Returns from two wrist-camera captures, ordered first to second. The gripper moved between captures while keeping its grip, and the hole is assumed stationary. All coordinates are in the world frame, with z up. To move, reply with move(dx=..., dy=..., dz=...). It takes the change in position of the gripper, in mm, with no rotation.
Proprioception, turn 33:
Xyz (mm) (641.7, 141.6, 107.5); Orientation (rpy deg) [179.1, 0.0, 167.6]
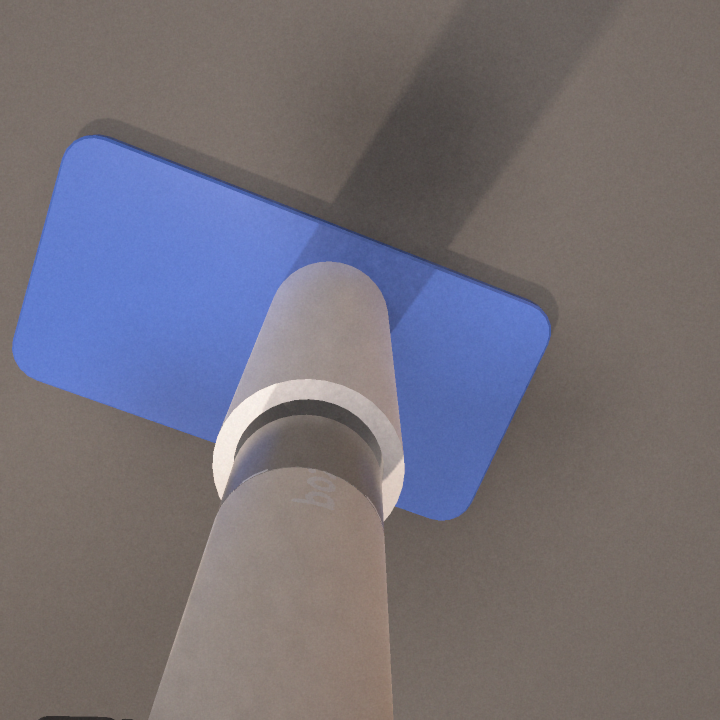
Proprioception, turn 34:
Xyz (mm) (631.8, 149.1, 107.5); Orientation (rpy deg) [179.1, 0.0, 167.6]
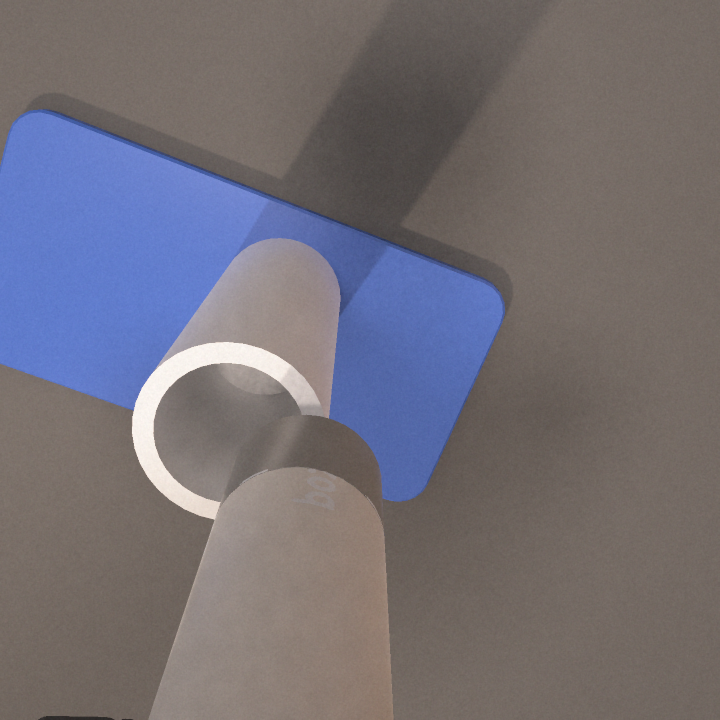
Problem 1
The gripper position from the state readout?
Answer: (631.8, 149.1, 107.5)

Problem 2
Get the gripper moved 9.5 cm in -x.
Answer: move(dx=-95.0, dy=0.0, dz=0.0)

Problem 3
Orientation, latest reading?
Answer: [179.1, 0.0, 167.6]

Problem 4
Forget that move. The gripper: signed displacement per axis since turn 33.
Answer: (-9.9, 7.5, 0.0)
